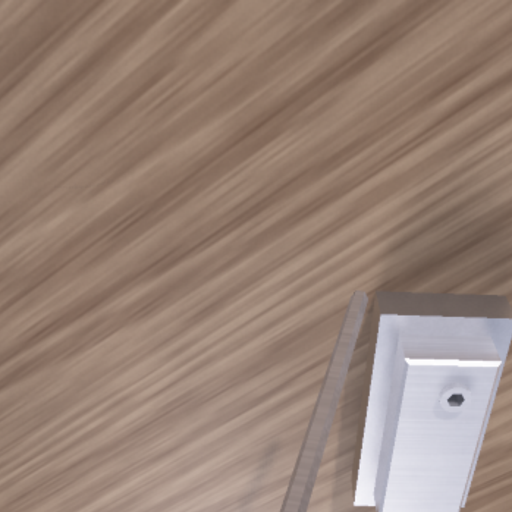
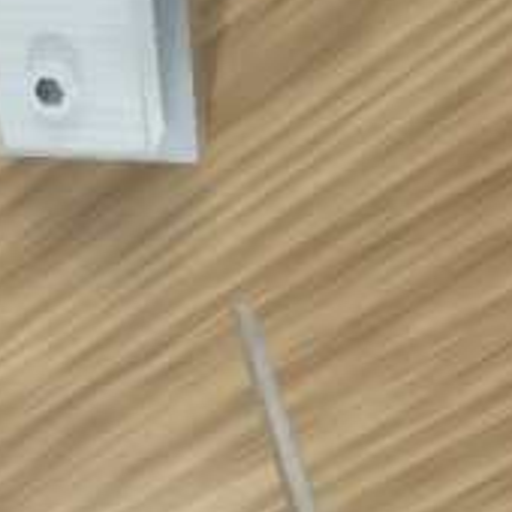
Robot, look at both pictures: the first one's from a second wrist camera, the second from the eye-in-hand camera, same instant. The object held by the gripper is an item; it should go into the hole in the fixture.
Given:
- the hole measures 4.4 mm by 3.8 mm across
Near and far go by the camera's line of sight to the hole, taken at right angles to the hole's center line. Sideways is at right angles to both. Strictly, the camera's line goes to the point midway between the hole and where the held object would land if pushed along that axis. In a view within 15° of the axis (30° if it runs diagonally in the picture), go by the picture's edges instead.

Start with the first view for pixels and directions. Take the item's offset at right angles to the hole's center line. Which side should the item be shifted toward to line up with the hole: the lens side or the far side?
the far side

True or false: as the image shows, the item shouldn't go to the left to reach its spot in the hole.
True

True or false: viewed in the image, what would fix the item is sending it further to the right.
True

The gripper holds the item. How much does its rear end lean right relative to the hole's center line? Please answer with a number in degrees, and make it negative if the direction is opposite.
-13

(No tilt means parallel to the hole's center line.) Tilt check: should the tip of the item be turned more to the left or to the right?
left
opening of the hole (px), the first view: [455, 400]
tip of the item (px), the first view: [359, 297]
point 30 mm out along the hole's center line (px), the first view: [482, 484]
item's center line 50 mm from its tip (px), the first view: [311, 452]
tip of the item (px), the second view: [242, 311]
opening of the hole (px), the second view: [49, 92]
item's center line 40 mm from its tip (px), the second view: [287, 458]
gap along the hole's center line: 7.3 mm
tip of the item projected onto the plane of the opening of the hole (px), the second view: [245, 290]
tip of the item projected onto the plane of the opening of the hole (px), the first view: [357, 280]

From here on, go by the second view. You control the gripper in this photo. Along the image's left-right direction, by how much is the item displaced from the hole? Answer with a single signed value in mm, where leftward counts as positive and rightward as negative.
-38.1 mm

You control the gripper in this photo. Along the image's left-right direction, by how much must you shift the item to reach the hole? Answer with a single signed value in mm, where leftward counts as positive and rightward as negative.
+38.1 mm

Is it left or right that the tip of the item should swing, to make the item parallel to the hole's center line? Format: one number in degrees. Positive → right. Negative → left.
12

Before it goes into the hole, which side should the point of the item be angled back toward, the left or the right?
It should be angled back toward the right.

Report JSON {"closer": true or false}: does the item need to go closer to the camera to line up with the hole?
{"closer": true}
